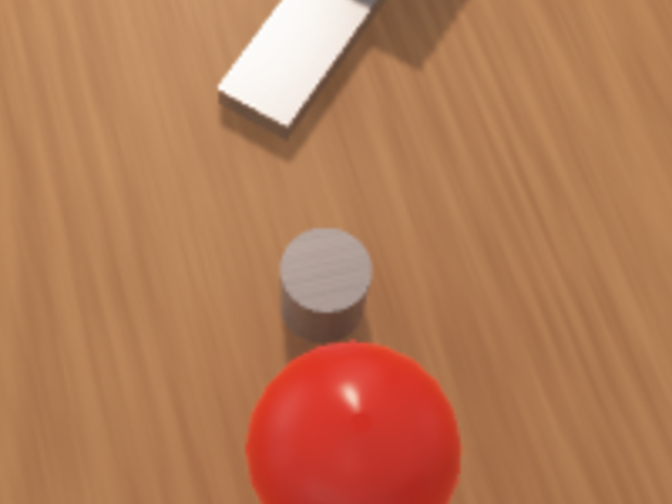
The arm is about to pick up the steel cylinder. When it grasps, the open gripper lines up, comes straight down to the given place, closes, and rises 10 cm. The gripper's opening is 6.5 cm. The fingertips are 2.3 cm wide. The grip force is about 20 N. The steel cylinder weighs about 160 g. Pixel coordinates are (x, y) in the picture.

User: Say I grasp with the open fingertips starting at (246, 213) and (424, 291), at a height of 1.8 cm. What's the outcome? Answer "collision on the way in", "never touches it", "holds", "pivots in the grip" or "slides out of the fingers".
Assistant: holds
